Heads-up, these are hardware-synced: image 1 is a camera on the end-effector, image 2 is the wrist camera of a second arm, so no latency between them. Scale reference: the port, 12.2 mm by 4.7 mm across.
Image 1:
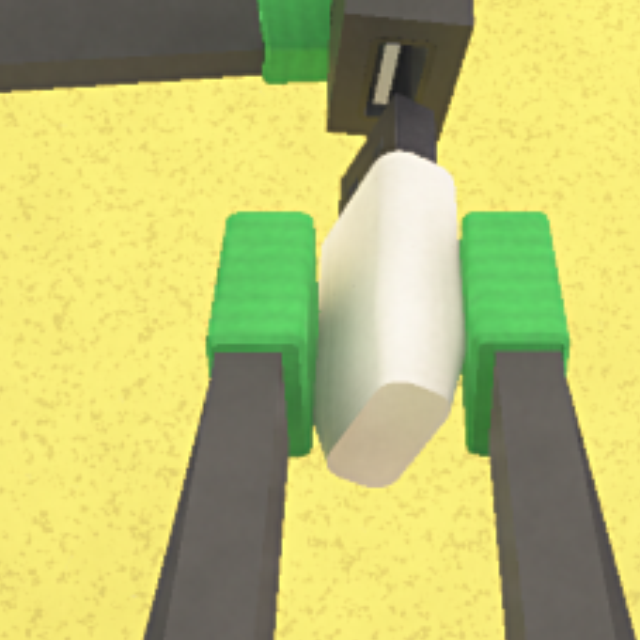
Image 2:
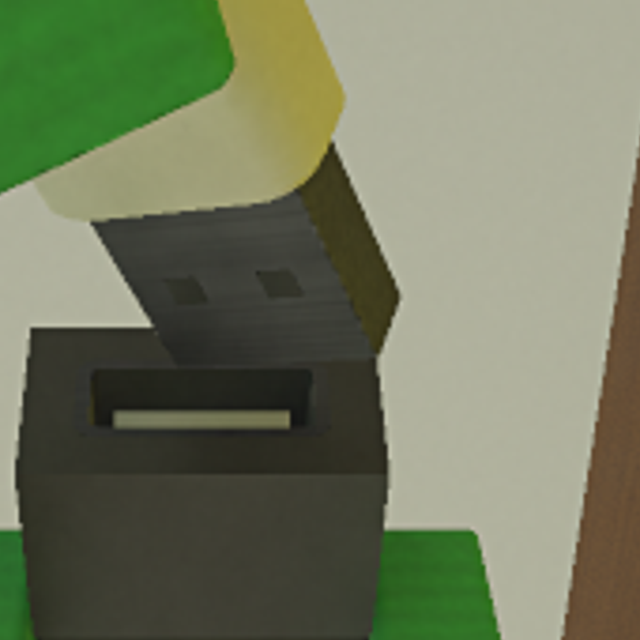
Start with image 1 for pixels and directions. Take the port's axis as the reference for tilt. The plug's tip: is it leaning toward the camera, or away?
away
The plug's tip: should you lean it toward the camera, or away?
toward
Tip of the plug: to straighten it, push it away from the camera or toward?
Toward
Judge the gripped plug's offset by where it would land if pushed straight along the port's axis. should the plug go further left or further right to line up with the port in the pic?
further right
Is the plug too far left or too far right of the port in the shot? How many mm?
Left, 0.8 mm
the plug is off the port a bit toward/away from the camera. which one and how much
away, 4.4 mm
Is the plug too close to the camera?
No.
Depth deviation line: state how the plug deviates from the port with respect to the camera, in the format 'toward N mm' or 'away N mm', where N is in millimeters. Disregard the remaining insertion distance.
away 4.4 mm
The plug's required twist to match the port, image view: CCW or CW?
CCW
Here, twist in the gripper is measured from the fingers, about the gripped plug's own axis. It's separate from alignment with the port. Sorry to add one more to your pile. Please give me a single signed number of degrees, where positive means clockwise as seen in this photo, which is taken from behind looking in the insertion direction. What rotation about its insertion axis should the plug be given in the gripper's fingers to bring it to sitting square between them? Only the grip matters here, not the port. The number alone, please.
-29
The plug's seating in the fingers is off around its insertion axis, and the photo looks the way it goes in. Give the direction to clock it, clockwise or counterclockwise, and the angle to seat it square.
counterclockwise, 29°
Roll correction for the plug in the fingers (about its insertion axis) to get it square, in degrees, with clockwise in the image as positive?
-29°
